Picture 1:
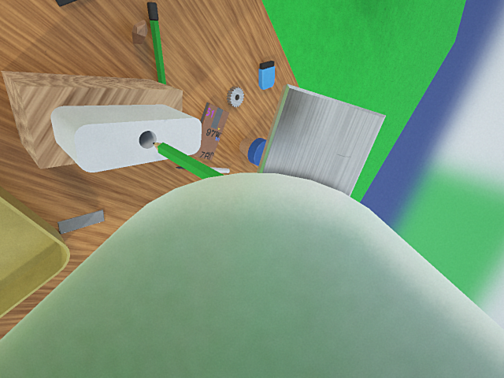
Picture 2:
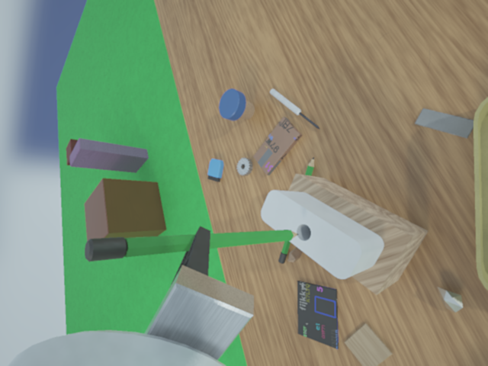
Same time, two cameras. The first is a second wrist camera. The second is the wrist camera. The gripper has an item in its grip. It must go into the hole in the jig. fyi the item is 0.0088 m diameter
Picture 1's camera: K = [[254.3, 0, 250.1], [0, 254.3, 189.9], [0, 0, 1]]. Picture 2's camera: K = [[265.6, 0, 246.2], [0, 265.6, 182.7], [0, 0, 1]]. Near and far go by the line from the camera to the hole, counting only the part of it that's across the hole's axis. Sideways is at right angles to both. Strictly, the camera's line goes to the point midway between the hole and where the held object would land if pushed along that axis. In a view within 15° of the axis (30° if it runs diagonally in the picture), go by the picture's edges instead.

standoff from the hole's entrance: 8.8 mm
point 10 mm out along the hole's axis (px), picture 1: (155, 144)
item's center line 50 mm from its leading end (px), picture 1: (200, 170)
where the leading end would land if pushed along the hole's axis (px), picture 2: (304, 233)
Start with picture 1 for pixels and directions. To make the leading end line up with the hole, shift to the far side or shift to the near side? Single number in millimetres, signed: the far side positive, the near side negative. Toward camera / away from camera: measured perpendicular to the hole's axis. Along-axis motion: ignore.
0.9
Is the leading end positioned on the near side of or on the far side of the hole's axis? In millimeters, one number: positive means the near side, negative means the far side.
0.9
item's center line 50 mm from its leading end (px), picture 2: (251, 237)
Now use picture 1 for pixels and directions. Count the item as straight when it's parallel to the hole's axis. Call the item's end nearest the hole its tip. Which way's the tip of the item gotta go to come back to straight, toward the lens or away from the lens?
Away
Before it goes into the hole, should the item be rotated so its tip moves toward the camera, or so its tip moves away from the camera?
It should be rotated so its tip moves away from the camera.
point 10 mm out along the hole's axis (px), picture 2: (296, 233)
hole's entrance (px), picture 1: (148, 139)
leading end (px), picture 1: (153, 143)
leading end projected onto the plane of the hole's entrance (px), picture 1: (147, 139)
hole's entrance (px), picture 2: (303, 232)
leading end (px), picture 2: (297, 234)
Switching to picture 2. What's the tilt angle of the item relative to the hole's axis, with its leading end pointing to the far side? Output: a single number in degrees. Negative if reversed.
-2
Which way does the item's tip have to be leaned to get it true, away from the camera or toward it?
Away
